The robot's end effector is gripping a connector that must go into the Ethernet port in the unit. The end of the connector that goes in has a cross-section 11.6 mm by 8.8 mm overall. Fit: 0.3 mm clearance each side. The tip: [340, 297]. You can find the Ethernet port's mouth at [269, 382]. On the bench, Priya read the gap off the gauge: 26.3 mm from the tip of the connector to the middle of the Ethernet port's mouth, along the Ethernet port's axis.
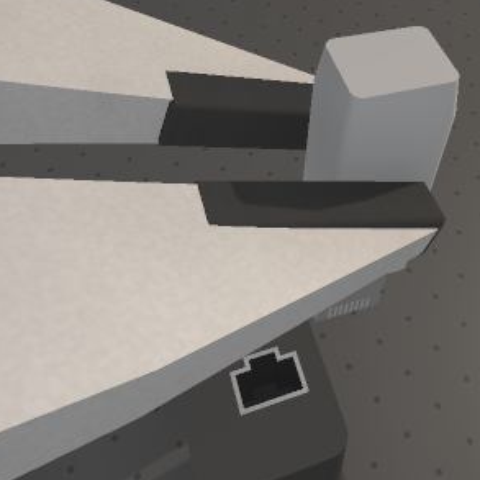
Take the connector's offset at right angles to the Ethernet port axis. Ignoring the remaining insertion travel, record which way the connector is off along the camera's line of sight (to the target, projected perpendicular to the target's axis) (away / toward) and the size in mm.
Away, 4 mm
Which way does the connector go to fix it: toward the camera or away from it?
Toward the camera, 4 mm.
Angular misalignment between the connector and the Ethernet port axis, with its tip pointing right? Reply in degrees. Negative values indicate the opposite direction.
-3
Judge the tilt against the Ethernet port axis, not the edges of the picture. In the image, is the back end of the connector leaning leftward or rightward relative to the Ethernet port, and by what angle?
Rightward, 3°
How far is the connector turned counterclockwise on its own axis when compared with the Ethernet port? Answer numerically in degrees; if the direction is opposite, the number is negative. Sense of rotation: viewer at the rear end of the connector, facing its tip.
0
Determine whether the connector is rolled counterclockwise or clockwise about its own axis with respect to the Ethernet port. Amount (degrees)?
0 deg
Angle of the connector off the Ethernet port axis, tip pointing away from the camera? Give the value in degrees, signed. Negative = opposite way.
1
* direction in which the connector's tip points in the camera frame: [-0.12, 0.69, 0.71]
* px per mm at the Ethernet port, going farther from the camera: 5.0
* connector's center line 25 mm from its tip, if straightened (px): [350, 213]
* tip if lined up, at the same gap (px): [266, 318]
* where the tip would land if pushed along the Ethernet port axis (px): [332, 362]
